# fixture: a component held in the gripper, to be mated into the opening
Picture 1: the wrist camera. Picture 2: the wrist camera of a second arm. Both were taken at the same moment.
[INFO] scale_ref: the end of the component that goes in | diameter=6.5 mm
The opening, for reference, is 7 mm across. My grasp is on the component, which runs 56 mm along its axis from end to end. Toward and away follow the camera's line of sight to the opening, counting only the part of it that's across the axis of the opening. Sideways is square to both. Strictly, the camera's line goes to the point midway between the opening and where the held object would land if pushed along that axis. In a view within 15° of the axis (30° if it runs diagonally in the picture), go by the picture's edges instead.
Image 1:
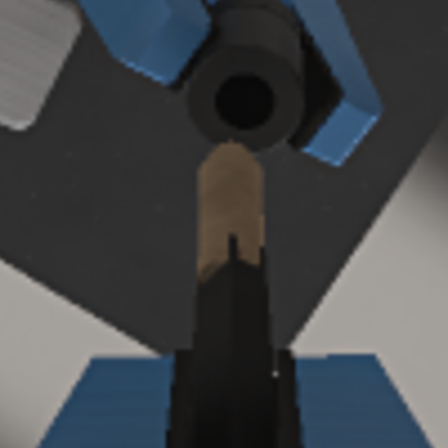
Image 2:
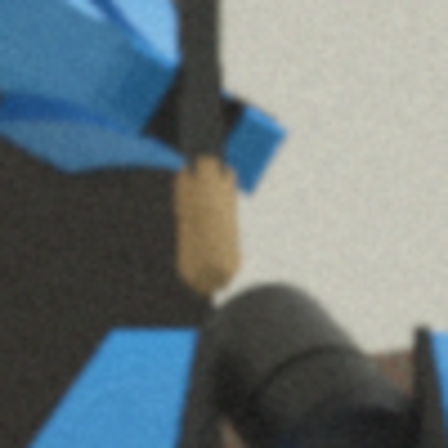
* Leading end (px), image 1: [230, 154]
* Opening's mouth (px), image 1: [245, 101]
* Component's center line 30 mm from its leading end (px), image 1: [231, 387]
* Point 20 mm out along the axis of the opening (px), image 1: [241, 170]
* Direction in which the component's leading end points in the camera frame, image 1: [0.02, -0.72, 0.69]
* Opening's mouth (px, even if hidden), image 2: [263, 347]
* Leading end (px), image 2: [211, 280]
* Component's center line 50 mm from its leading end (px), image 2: [198, 34]
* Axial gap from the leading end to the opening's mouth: 15 mm
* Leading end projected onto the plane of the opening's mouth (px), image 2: [255, 337]
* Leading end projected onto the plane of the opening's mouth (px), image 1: [234, 105]

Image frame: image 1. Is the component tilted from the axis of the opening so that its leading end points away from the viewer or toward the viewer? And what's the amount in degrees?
Toward, 22.4°

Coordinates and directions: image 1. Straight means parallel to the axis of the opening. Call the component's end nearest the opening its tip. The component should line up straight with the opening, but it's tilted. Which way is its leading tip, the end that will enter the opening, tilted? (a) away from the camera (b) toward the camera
b

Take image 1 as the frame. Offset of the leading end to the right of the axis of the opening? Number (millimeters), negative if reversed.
-1

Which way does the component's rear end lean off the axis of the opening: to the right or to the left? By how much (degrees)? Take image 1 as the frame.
Right, 2.9°

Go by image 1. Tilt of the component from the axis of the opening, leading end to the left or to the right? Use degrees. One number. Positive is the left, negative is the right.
2.9

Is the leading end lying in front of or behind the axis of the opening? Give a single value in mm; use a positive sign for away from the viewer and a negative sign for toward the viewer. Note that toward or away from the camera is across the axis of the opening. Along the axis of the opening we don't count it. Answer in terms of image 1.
1

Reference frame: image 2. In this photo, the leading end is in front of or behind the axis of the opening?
In front

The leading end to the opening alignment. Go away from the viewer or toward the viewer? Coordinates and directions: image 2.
Away
